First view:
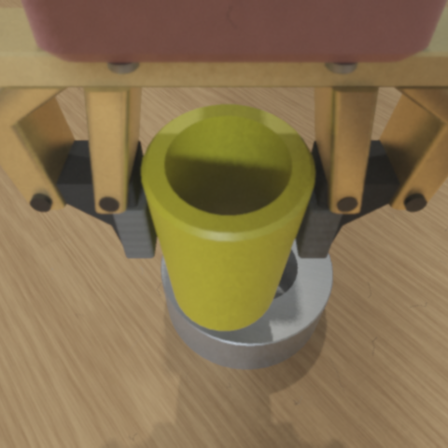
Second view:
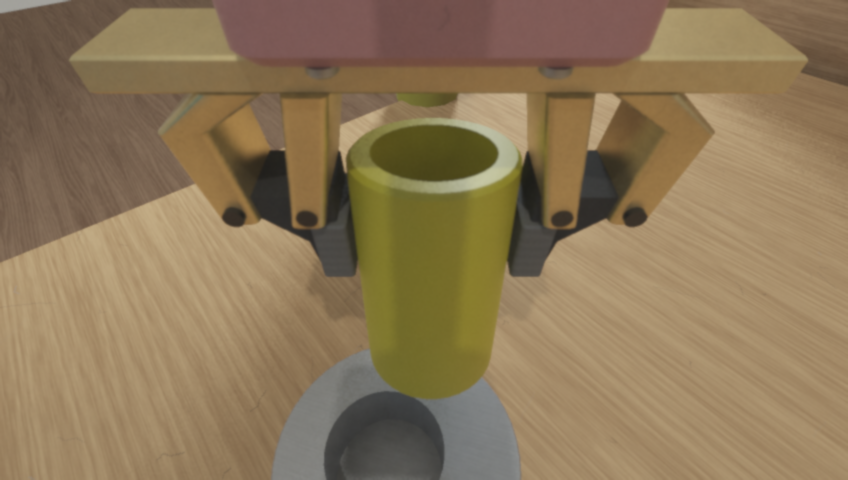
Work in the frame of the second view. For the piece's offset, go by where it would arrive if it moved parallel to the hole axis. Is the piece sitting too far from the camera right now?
Yes
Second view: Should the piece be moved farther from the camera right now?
No
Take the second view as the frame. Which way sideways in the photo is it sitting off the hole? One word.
right
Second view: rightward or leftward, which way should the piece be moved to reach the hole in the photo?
leftward
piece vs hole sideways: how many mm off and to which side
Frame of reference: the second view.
17 mm, right
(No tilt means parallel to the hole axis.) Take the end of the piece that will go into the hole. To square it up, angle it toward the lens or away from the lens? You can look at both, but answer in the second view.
Away from the lens
